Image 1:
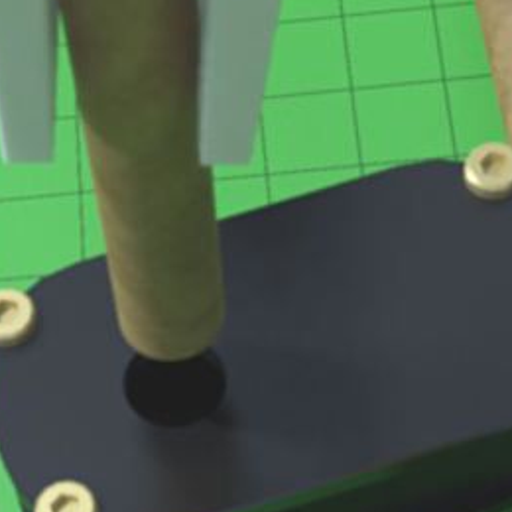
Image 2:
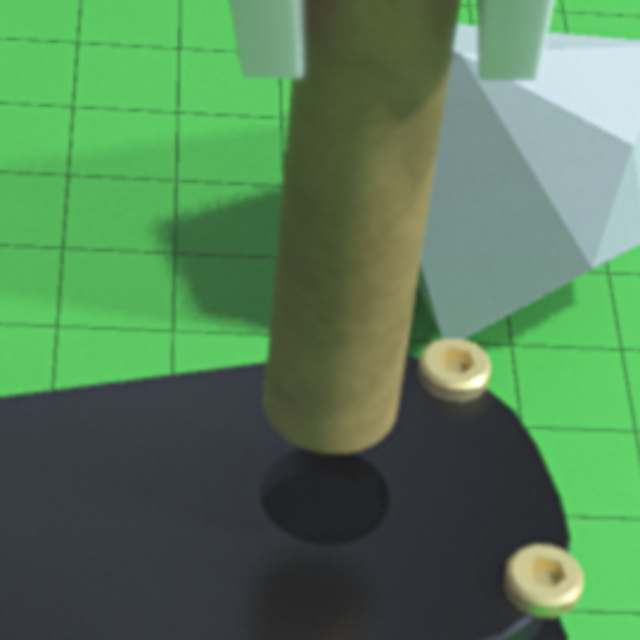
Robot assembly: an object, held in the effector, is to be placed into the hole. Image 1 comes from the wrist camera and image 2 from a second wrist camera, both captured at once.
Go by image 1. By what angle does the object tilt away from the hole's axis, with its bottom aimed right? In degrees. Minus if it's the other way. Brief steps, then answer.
Bottom at (172, 320)
50 mm back along its center line: (129, 8)
If it were straight, that would be at (129, 8)
The difference has a component of 0.0 px left
At about 12.09 px/mm, that's 0.0 / 12.09 = 0.0 mm
Its tail end leans asin(0.0 / 50) = 0° that way
Answer: 0
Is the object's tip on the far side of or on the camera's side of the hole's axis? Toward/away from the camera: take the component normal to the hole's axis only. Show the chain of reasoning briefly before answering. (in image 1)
Image 1: bottom at (172, 320), hole at (174, 381)
Image 2: bottom at (328, 414), hole at (324, 494)
Let g be the gap along the axis, d the offset away from image 1's camera, and s the offset to the right in image 1
s ≈ 0.7 mm
In image 1 it looks 6.6 mm out along the axis: 0.49 g + 0.87 d = 6.6
In image 2 it looks 6.9 mm out along the axis: 0.66 g - 0.74 d - 0.14 s = 6.9
Solving: g = 11.7 mm, d = 1.0 mm
Answer: far side
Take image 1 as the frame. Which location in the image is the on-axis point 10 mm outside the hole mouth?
(168, 337)
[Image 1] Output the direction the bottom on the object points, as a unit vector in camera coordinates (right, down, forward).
[0.09, 0.39, 0.91]
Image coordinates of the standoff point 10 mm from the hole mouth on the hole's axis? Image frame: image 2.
(334, 419)
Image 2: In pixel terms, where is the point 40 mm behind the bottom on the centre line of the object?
(375, 33)
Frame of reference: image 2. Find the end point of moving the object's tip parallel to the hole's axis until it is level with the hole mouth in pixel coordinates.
(317, 503)
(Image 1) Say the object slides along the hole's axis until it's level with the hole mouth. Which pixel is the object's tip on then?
(180, 372)
